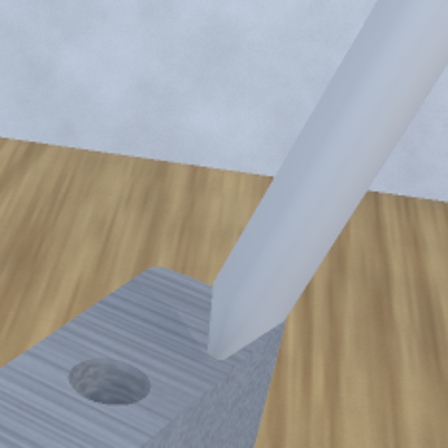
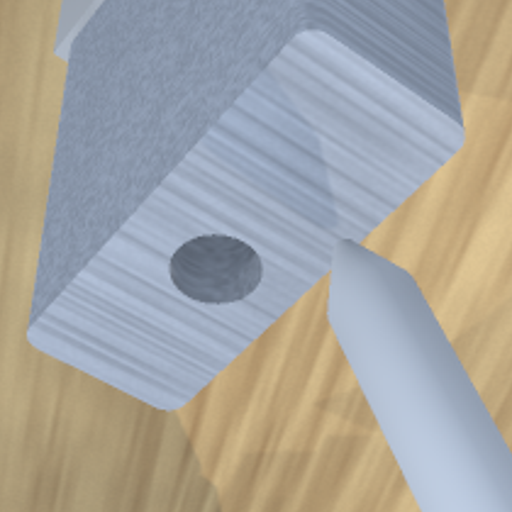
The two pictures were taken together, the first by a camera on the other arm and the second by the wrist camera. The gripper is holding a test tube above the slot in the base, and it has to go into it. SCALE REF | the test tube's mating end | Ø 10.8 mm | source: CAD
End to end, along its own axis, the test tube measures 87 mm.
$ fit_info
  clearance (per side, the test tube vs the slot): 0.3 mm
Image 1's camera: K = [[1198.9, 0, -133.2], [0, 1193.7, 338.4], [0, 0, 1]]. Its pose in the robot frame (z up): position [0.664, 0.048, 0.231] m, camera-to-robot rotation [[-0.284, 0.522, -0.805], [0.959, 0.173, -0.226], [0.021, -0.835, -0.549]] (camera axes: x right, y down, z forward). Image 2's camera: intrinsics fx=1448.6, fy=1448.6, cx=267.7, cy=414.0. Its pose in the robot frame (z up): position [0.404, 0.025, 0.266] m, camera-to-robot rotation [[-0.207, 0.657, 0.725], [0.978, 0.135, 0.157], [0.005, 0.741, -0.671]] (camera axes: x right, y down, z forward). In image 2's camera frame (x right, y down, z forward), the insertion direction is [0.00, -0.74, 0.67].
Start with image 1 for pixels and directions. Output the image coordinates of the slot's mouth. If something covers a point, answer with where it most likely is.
(109, 381)
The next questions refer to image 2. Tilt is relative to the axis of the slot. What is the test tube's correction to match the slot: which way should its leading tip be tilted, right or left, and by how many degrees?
Right, 17.0 degrees
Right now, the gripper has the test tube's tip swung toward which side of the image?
Left
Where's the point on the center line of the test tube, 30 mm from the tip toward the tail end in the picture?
(438, 428)
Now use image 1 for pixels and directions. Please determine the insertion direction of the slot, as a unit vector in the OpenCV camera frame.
[-0.02, 0.84, 0.55]
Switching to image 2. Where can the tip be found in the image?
(343, 247)
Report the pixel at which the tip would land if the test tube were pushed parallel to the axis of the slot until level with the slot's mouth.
(343, 236)
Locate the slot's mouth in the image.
(216, 270)
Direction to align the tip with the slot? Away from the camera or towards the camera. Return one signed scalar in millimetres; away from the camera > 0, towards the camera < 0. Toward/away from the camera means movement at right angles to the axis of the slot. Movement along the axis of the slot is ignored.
5.1
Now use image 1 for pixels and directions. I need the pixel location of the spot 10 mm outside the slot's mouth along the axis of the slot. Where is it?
(119, 321)
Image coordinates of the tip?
(216, 354)
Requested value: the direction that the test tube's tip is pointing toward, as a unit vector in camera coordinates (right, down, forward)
[-0.31, 0.78, 0.54]
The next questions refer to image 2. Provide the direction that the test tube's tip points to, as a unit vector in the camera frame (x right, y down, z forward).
[-0.30, -0.71, 0.64]
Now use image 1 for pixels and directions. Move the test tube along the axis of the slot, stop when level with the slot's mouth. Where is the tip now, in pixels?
(213, 366)
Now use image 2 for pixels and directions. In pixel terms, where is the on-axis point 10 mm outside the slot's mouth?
(214, 327)
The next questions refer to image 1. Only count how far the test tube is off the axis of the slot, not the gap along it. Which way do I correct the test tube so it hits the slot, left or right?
left
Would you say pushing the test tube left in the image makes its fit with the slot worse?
No
